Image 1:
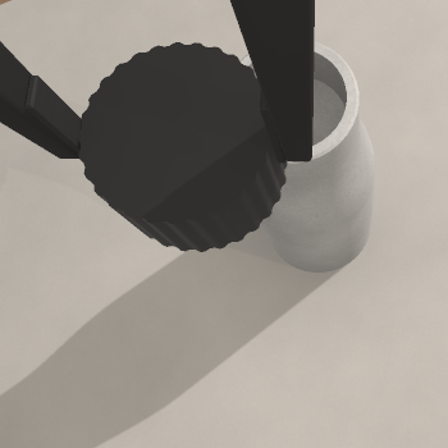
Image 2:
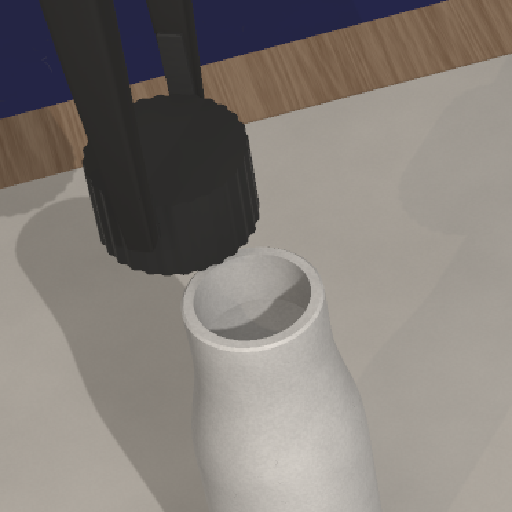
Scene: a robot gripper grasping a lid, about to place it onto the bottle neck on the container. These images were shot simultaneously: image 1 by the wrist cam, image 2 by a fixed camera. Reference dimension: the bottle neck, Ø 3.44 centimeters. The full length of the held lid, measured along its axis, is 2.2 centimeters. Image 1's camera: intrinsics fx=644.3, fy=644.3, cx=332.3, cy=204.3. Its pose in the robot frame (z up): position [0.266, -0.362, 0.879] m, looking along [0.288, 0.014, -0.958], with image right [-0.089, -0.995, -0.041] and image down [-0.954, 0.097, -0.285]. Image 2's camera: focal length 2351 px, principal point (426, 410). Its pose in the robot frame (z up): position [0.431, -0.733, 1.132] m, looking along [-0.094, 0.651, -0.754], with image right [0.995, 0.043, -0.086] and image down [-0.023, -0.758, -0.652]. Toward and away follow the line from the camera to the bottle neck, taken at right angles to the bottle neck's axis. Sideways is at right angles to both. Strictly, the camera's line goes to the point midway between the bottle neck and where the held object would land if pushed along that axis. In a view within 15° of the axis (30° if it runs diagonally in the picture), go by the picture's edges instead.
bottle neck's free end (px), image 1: (290, 98)
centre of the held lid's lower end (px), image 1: (202, 169)
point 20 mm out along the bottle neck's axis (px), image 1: (280, 57)
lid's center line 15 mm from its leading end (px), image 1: (185, 143)
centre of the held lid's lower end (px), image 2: (178, 217)
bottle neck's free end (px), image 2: (252, 296)
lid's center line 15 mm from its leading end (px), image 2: (169, 172)
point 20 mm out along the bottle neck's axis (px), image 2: (239, 237)
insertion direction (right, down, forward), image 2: [0.09, 0.65, 0.75]
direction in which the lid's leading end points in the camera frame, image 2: [0.06, 0.66, 0.75]
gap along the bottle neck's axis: 6 mm
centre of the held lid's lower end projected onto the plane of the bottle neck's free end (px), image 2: (183, 236)
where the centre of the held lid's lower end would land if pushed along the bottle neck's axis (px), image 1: (208, 178)
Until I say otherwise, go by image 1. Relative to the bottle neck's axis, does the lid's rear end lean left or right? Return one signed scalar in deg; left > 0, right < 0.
0
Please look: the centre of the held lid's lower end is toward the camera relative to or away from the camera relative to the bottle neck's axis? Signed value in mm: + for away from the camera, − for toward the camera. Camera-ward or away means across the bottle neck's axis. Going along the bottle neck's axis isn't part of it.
-11
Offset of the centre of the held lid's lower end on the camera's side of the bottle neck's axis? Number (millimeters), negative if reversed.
11
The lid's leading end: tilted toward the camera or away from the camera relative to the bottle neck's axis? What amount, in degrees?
toward, 1°
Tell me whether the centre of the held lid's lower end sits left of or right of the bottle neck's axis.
left
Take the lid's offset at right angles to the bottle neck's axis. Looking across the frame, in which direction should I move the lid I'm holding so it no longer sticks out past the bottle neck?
To the right.
